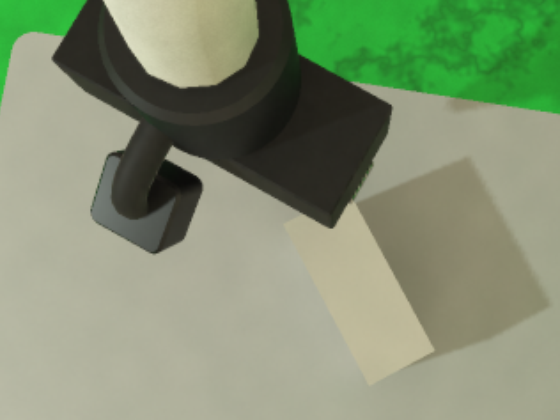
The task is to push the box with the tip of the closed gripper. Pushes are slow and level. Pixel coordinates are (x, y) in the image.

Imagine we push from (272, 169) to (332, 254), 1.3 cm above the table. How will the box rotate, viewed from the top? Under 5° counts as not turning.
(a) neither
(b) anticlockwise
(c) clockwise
a

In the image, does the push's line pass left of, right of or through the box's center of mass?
Through it

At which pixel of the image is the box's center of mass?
(357, 290)

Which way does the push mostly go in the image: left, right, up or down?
down
